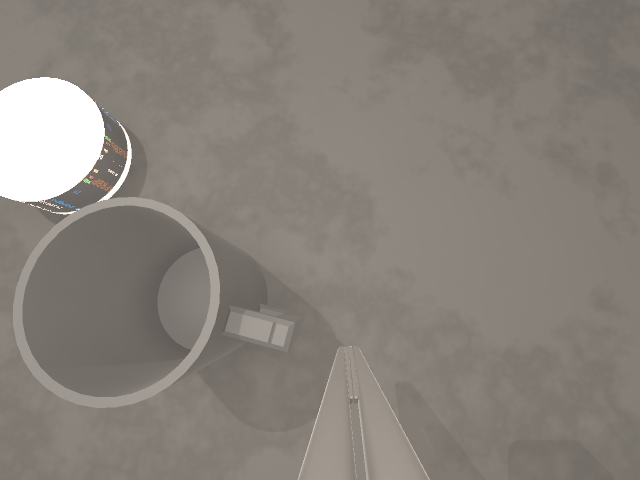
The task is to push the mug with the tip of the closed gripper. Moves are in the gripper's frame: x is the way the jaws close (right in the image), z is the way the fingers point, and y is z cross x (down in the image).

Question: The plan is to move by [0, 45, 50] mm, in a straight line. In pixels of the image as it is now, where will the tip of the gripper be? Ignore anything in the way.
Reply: [340, 332]

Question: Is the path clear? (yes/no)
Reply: yes
